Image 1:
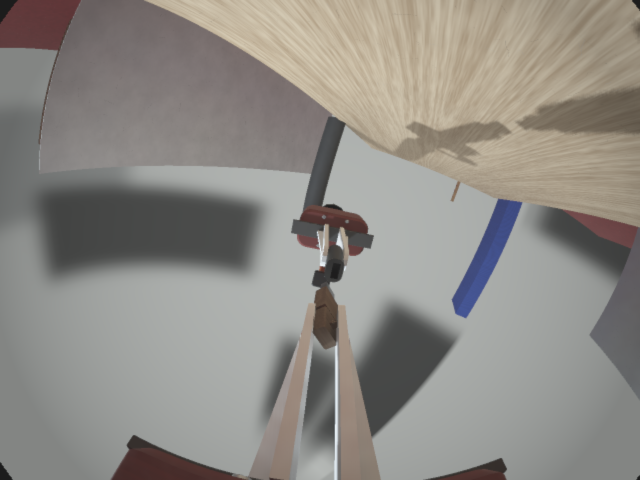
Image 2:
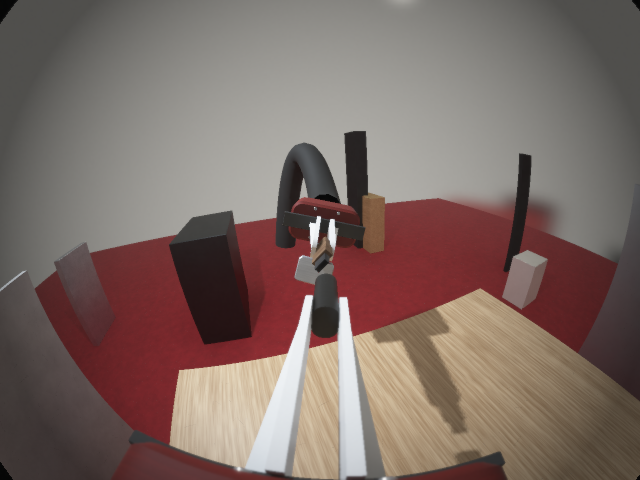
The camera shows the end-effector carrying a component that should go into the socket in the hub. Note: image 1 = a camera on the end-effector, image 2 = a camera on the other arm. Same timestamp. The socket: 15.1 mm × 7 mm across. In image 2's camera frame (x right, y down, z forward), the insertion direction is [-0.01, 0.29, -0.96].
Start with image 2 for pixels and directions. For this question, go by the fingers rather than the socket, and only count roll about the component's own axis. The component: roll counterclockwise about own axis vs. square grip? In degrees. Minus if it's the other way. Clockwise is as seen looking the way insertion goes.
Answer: 31
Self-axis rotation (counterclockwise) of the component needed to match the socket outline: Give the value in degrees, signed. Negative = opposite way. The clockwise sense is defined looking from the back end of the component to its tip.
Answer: -40
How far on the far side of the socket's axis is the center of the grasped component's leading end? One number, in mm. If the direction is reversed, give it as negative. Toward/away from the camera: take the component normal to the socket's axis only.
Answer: -6.9
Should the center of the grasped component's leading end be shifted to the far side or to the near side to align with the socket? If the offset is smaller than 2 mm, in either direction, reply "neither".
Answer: Far side
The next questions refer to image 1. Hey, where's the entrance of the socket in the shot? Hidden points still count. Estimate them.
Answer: (335, 271)
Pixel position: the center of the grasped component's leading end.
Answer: (327, 289)
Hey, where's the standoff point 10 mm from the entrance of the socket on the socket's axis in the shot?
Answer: (335, 275)
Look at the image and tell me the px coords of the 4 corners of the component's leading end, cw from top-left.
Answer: (321, 284), (326, 281), (334, 293), (328, 296)
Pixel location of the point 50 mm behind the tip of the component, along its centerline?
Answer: (325, 323)
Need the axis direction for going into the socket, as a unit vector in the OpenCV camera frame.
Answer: [0.04, -0.25, 0.97]
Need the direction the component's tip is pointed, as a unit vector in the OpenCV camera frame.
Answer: [0.04, -0.25, 0.97]
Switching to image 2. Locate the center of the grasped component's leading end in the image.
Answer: (321, 266)
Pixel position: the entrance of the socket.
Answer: (327, 287)
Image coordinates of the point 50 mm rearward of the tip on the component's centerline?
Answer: (322, 248)
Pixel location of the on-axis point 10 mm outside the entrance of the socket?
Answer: (327, 281)
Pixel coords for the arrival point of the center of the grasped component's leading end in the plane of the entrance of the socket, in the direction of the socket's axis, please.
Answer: (321, 278)
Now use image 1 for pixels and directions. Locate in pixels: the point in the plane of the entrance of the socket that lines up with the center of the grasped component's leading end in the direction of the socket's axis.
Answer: (328, 276)
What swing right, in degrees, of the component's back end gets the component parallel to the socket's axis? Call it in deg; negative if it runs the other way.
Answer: 0
